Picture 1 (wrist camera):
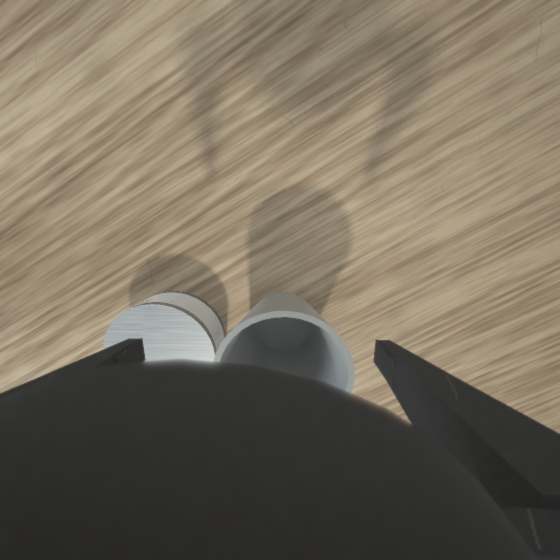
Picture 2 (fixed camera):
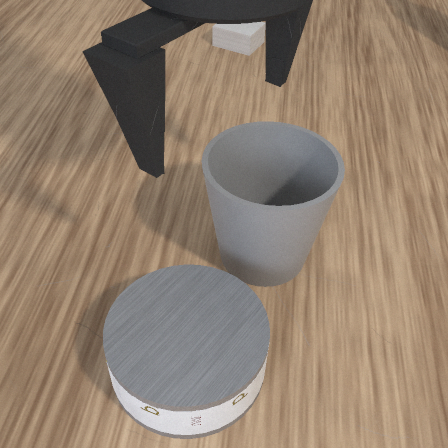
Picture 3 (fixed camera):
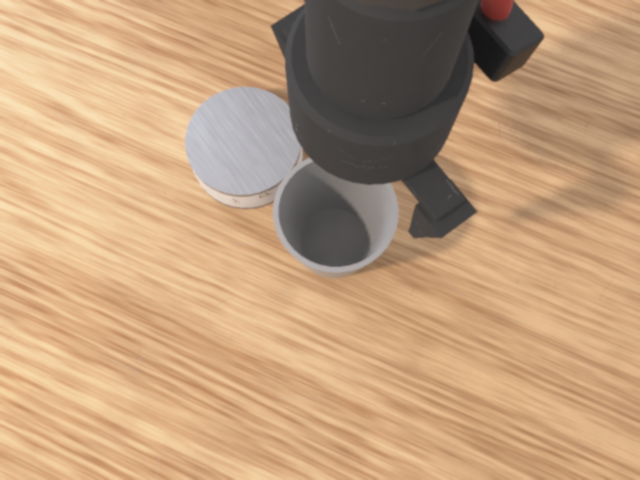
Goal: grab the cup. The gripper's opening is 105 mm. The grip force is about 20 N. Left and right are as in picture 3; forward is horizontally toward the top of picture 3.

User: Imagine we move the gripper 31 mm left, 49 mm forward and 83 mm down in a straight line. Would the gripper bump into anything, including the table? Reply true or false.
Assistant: true
